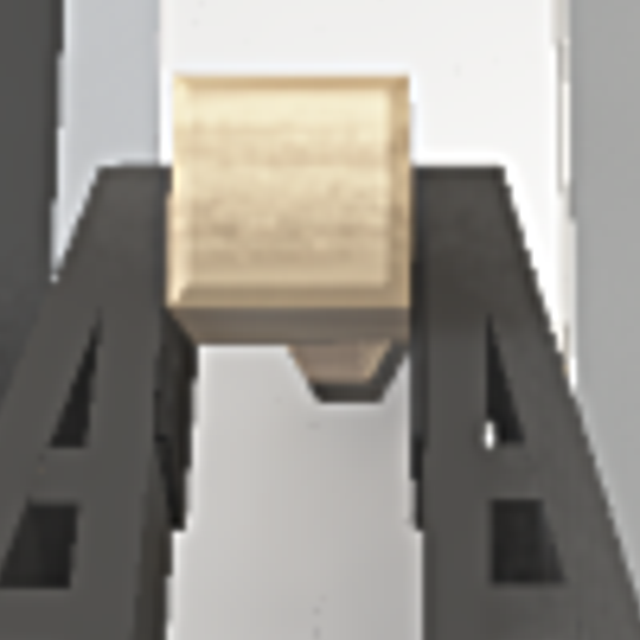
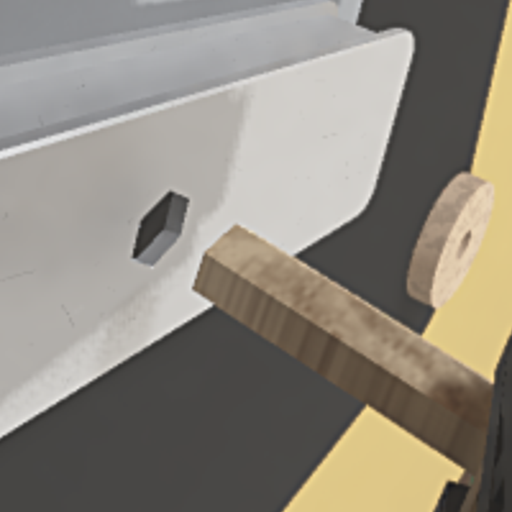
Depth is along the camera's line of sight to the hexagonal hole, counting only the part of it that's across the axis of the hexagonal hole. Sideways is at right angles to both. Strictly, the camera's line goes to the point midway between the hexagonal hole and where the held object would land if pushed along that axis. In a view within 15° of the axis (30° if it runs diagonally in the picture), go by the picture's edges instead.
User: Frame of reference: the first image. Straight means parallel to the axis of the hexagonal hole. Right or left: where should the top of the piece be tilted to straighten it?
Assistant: left
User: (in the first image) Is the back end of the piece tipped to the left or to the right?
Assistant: right
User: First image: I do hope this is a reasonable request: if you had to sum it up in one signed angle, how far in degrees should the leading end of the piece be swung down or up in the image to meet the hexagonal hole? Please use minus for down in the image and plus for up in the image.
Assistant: -4°
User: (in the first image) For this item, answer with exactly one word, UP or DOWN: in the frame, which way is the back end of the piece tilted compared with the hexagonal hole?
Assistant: DOWN
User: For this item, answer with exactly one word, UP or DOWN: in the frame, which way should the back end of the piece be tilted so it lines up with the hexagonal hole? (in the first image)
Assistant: UP
